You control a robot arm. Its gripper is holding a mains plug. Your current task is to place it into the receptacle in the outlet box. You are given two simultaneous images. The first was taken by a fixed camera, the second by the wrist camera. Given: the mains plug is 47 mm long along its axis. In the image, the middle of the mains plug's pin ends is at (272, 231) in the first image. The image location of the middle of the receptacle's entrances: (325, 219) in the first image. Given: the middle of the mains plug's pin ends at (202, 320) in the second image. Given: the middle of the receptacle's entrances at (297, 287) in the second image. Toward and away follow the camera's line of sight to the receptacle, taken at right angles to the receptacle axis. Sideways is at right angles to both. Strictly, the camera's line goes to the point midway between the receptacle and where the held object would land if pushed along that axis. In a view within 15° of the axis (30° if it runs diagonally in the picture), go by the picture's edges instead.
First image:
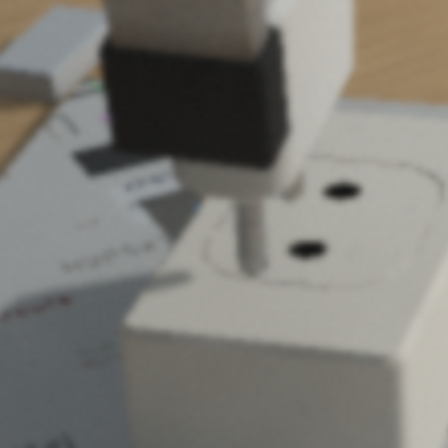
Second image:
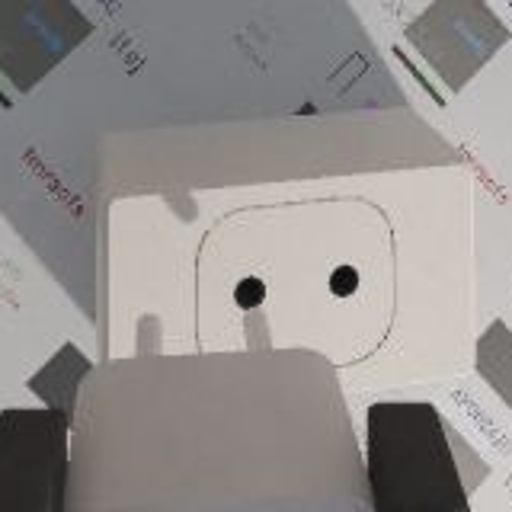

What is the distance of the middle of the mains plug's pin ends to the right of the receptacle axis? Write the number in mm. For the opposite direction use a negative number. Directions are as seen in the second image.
-18.4

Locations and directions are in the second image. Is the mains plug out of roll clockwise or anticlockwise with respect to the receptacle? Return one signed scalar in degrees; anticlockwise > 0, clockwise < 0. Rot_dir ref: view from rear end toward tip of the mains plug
0.2

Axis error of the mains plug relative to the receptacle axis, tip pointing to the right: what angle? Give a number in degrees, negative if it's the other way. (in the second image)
7.0

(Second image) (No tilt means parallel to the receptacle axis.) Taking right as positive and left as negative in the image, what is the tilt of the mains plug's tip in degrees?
7.0°

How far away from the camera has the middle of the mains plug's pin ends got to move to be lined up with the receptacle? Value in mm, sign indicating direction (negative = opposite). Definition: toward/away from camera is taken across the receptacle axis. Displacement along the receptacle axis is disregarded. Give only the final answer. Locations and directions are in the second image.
8.6
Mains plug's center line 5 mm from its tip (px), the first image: (270, 203)
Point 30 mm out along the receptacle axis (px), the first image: (315, 38)
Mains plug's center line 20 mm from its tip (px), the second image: (209, 408)
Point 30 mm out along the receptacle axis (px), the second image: (350, 398)
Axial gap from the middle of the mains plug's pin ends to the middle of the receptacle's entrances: 8.8 mm
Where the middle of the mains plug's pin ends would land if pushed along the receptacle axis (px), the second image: (194, 290)
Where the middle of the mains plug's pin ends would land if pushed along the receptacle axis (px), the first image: (275, 283)
